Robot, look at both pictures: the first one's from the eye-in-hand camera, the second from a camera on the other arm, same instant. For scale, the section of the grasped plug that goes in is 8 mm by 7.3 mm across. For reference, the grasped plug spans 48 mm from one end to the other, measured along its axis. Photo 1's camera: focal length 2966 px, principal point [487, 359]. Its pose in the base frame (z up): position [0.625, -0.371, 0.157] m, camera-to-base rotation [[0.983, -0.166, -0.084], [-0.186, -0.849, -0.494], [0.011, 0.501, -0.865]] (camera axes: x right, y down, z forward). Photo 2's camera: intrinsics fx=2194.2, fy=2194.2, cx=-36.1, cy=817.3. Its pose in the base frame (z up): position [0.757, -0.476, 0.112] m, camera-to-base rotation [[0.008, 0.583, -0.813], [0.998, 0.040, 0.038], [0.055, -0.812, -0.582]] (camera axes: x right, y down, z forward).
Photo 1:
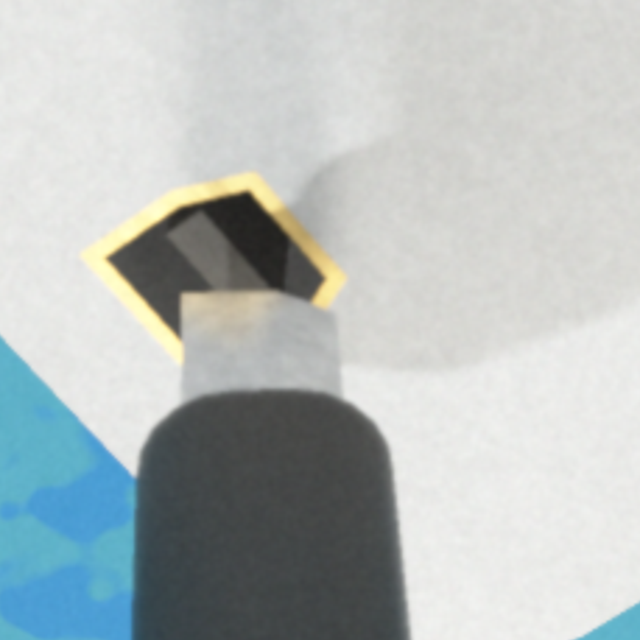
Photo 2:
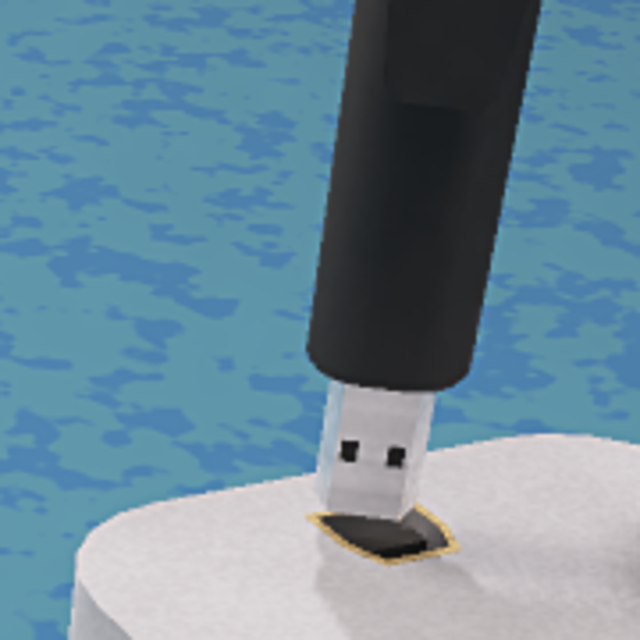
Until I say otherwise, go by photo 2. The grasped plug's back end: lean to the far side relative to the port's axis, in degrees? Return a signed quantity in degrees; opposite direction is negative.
-4
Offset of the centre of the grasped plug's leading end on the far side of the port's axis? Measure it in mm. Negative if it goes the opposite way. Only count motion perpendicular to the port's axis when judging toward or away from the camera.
-2.0
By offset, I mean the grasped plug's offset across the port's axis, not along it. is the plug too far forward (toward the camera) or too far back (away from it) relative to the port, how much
too far forward, 2.0 mm
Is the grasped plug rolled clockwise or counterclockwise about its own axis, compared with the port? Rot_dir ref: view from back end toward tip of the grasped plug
clockwise
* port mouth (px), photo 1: [224, 277]
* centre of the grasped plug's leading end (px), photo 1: [260, 361]
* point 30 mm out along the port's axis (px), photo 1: [174, 635]
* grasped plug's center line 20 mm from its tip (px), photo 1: [269, 603]
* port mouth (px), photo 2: [389, 531]
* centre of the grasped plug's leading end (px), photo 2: [364, 494]
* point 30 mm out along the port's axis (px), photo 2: [458, 163]
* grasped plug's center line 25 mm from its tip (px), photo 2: [415, 192]
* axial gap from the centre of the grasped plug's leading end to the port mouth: 3.9 mm
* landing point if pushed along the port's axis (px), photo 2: [357, 538]
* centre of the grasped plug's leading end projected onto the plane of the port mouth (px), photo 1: [264, 322]
